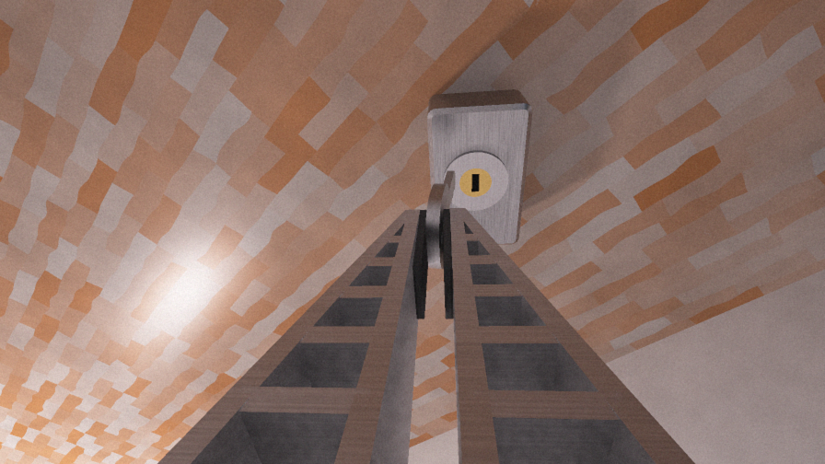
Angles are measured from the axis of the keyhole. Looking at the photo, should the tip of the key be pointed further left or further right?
It should be pointed further left.
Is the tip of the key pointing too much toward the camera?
No
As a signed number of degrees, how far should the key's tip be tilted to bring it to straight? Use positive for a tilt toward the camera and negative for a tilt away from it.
+2°
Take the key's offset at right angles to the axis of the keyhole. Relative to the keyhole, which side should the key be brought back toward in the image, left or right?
Right
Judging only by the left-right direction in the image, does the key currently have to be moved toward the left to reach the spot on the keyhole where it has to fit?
No
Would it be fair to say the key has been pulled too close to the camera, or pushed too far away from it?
pulled
